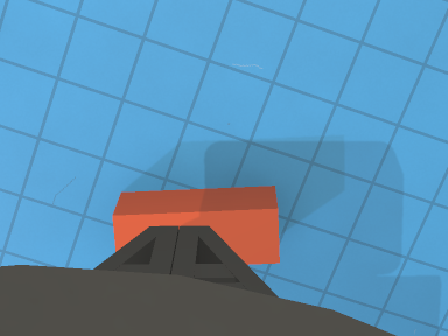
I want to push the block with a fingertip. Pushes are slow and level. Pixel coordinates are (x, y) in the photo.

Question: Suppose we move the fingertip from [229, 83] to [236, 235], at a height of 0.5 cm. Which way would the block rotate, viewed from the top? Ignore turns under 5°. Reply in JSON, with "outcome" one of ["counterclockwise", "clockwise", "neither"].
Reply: {"outcome": "clockwise"}
